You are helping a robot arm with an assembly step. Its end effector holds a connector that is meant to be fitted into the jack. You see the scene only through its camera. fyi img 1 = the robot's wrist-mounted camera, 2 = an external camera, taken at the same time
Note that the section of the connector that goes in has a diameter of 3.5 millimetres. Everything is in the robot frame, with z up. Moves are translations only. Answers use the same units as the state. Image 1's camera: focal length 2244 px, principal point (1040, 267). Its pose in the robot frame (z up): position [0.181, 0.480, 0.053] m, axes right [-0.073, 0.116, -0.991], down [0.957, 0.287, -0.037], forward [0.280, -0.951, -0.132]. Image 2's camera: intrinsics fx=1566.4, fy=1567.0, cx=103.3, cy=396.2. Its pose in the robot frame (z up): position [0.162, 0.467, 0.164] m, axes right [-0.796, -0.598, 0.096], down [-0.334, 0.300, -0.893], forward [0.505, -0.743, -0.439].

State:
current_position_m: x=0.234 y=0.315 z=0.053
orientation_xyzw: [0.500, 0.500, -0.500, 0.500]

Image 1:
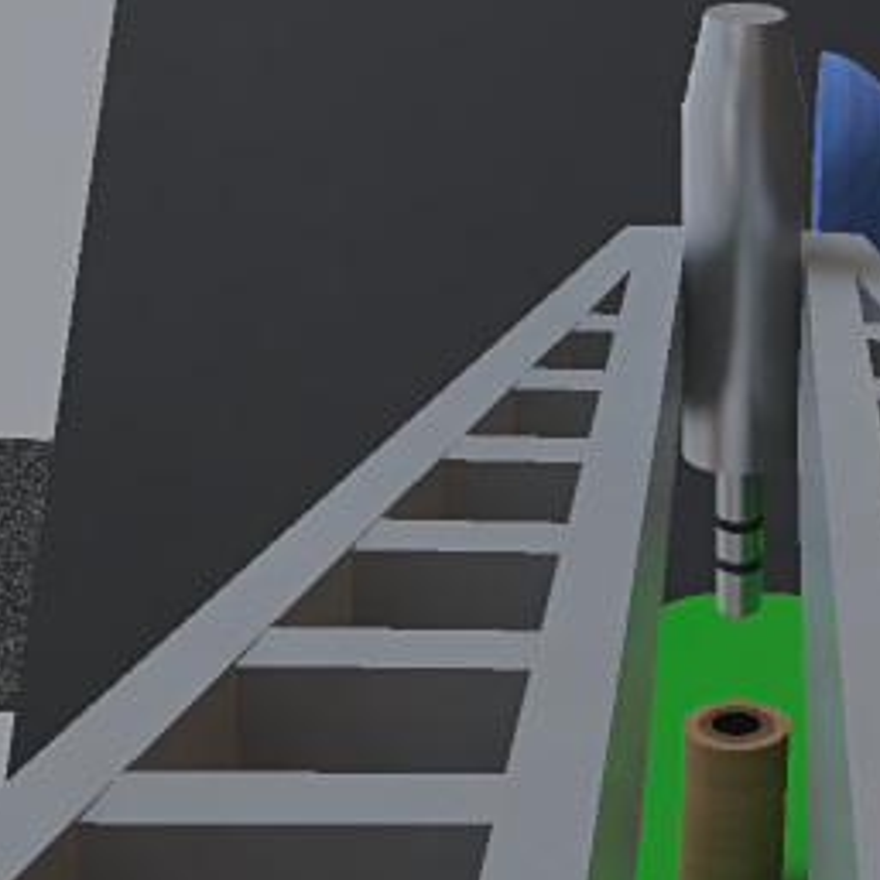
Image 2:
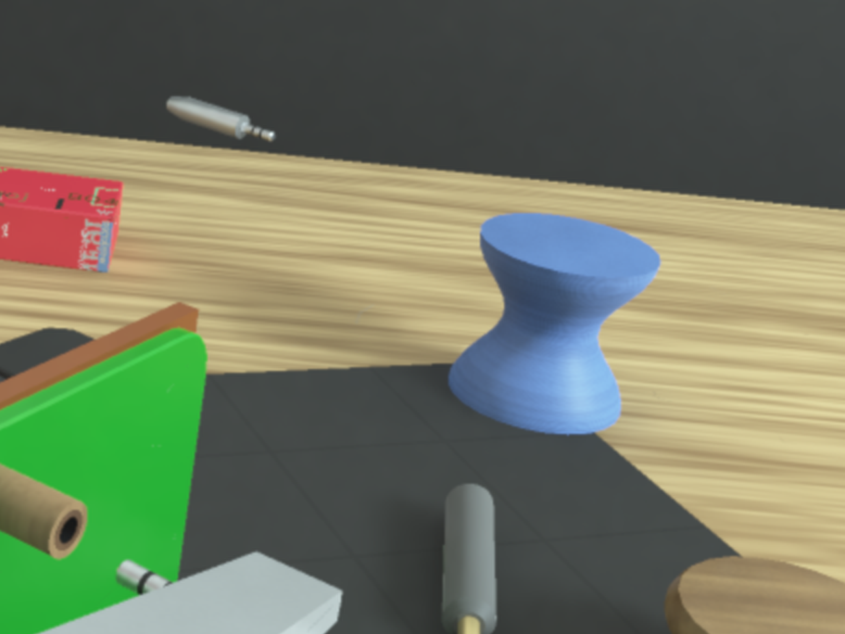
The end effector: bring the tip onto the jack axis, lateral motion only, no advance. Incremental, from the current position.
x=0.000 y=-0.003 z=0.000
